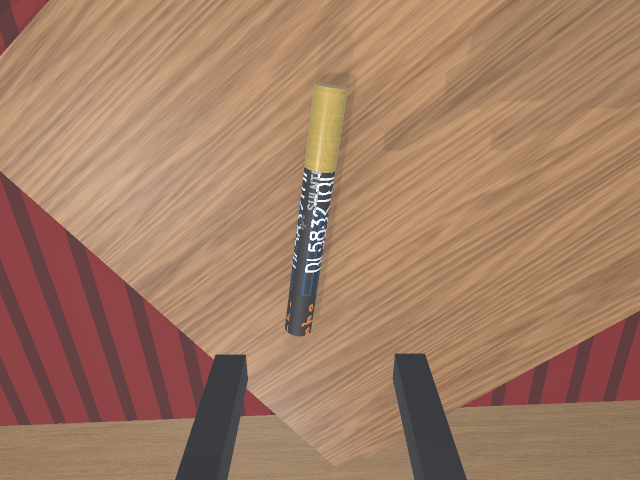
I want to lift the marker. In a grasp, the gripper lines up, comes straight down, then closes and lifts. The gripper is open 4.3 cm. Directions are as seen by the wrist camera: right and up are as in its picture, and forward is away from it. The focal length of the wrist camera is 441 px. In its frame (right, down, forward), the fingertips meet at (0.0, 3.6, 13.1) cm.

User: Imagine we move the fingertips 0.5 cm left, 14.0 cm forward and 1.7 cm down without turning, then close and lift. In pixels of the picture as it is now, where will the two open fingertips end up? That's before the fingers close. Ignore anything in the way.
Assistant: (276, 326) and (346, 326)

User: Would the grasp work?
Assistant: Yes.

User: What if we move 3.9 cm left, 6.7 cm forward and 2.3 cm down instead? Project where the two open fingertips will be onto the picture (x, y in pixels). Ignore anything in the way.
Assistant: (184, 371) and (280, 371)

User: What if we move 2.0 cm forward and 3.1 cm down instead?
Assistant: (257, 436) and (382, 435)

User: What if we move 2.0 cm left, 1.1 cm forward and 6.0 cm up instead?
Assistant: (192, 167) and (326, 167)

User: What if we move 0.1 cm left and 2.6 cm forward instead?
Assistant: (255, 342) and (376, 342)
